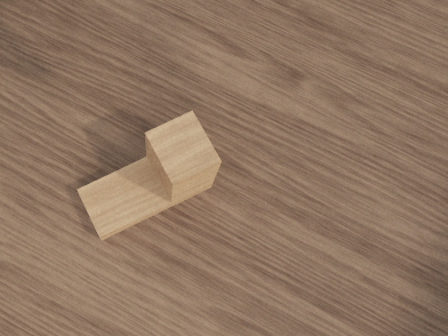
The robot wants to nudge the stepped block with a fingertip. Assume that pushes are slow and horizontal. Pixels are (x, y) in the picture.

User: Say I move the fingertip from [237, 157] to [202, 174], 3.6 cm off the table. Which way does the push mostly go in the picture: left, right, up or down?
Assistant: left

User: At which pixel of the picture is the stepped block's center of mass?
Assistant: [164, 172]

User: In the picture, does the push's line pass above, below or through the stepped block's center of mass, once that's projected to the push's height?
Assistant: Below it

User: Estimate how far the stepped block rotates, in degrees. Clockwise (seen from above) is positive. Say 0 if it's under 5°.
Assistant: 15
